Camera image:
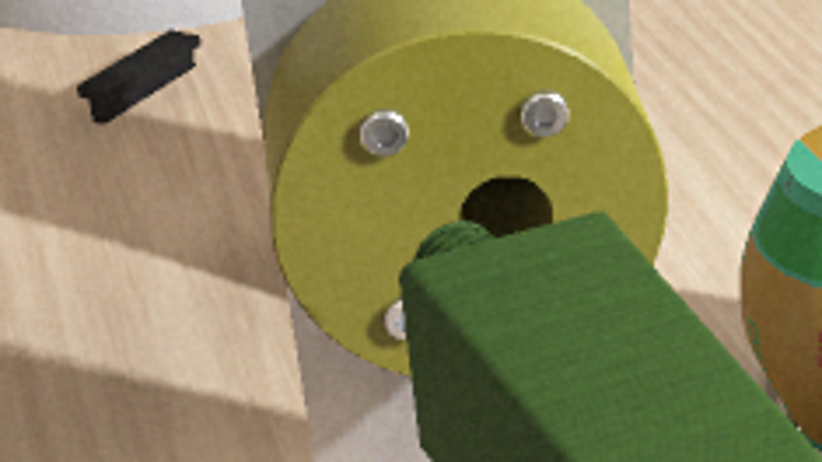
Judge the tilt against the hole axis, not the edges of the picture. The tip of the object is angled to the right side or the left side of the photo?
It is angled to the left side.

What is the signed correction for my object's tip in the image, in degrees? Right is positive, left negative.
15°

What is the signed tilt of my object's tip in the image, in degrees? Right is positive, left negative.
-15°

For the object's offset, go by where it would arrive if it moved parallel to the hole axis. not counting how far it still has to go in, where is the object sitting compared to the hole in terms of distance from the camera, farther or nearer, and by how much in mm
nearer, 4.1 mm

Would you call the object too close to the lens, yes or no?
Yes

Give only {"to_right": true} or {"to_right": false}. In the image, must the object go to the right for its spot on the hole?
{"to_right": true}

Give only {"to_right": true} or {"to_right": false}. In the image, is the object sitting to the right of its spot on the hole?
{"to_right": false}

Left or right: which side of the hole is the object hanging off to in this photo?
left

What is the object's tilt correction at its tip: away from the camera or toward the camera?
The tip needs 3° away from the camera.

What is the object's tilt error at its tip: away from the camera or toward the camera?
The tip is off by 3° toward the camera.
